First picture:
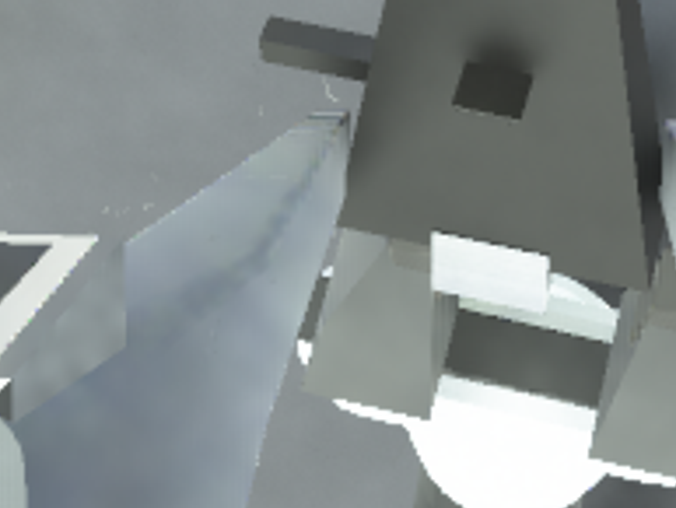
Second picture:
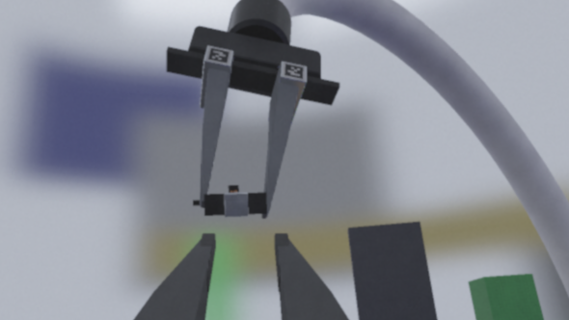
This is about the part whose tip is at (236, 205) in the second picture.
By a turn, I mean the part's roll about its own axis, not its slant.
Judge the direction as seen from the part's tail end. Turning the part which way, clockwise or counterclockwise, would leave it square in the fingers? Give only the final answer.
counterclockwise

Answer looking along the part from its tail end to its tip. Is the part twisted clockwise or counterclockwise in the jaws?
clockwise

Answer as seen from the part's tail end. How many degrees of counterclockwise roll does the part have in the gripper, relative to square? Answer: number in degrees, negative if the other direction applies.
-12

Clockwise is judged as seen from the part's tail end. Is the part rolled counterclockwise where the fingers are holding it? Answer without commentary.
no

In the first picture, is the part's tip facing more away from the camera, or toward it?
away
